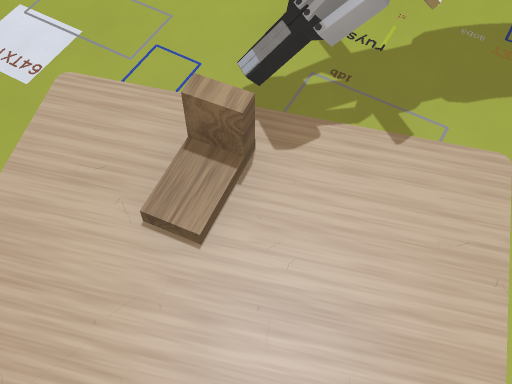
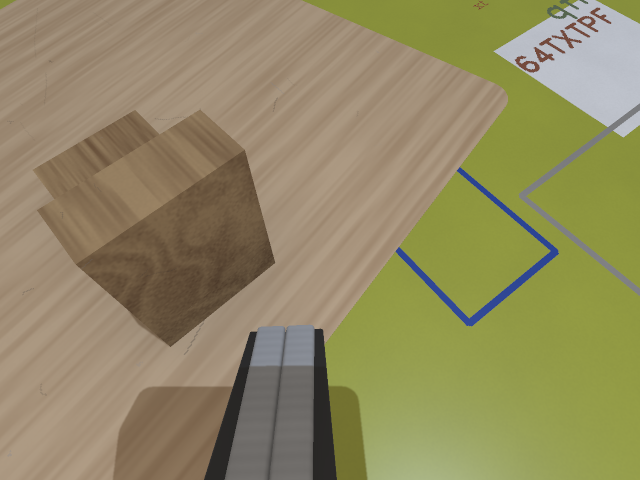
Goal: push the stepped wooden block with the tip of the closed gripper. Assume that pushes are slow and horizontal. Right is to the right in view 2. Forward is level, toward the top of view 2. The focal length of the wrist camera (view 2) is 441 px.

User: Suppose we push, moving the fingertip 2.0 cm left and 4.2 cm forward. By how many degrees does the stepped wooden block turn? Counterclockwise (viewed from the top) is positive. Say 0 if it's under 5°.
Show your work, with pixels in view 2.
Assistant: The push goes from [288, 358] to [225, 211].
In view 2, it goes mostly up.
The center of mass is at [160, 220]. Projected to the push's height, it's at [145, 198].
The push's line passes right of the center of mass.
Pushing up, right of the center of mass, turns it counterclockwise.
Answer: 12

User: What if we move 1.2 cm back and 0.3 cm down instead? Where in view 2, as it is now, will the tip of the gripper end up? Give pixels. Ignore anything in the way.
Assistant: [288, 412]

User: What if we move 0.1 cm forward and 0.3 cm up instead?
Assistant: [287, 350]

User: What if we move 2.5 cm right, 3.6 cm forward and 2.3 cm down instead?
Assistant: [376, 262]

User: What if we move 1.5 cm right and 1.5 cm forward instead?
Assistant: [350, 299]

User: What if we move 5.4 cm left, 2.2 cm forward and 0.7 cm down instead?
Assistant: [99, 286]

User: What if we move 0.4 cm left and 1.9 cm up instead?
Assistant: [257, 333]
